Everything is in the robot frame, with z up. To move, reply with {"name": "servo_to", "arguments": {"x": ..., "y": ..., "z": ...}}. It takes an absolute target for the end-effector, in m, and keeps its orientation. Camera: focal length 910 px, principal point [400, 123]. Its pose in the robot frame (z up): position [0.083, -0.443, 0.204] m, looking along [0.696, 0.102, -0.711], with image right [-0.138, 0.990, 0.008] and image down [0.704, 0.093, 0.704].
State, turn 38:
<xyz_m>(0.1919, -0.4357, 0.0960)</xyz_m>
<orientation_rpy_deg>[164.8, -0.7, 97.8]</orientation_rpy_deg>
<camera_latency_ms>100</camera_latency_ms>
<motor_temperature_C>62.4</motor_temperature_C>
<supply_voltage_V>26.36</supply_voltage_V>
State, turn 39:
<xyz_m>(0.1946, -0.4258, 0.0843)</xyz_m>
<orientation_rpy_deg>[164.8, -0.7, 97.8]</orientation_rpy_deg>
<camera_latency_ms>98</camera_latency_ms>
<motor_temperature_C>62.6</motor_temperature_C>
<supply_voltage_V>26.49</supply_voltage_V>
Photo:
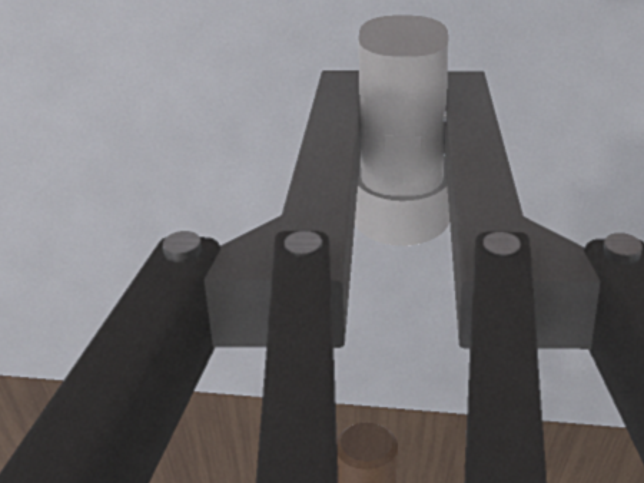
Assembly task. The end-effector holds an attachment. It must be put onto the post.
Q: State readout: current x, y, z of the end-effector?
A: (0.1946, -0.4258, 0.0843)
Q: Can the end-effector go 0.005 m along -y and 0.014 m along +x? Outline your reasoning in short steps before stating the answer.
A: Now at (0.1946, -0.4258, 0.0843)
Move by (0.0140, -0.0050, 0.0000)
x: 0.1946 + 0.0140 = 0.2086
y: -0.4258 - 0.0050 = -0.4308
z: 0.0843 + 0.0000 = 0.0843
Final answer: {"name": "servo_to", "arguments": {"x": 0.2086, "y": -0.4308, "z": 0.0843}}
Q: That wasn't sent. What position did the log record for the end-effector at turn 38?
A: (0.1919, -0.4357, 0.0960)
